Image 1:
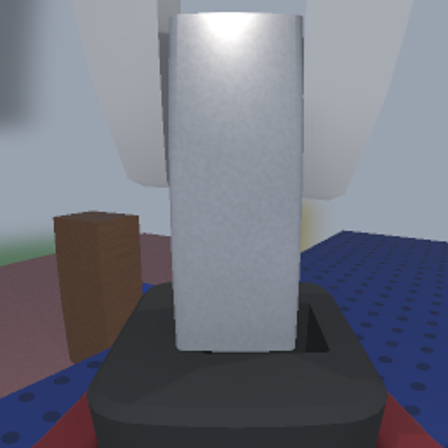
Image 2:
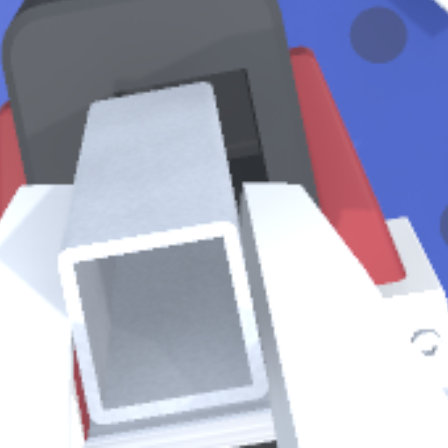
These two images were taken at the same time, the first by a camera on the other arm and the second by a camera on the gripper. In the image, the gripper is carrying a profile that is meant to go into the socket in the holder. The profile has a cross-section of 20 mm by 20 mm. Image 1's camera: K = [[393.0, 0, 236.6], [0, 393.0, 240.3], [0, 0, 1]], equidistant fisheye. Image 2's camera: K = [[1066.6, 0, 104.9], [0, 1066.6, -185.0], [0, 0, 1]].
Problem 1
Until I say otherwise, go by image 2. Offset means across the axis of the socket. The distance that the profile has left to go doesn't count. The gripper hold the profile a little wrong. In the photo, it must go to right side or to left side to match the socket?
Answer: Right side

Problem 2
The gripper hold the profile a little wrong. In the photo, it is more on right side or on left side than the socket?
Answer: Left side

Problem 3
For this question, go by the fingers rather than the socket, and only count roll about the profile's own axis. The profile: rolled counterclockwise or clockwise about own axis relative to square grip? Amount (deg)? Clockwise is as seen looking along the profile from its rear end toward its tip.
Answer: 11° counterclockwise

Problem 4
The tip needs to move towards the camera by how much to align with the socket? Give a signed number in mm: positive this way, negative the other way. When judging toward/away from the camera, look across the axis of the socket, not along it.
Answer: 1.0

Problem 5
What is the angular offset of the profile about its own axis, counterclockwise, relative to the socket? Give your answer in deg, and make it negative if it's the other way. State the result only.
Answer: 0
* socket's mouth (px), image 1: (263, 325)
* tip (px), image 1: (235, 325)
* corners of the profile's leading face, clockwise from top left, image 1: (189, 304), (283, 304), (296, 350), (175, 350)
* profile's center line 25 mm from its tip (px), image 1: (236, 191)
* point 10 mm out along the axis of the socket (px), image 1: (264, 275)
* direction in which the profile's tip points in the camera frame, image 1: [0.00, 0.97, 0.23]
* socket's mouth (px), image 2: (192, 145)
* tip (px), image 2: (161, 153)
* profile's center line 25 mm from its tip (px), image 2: (162, 218)
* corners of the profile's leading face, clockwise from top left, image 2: (87, 103), (211, 80), (235, 203), (112, 225)
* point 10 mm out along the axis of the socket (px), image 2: (195, 169)
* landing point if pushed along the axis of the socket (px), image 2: (161, 152)
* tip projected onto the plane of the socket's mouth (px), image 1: (235, 326)
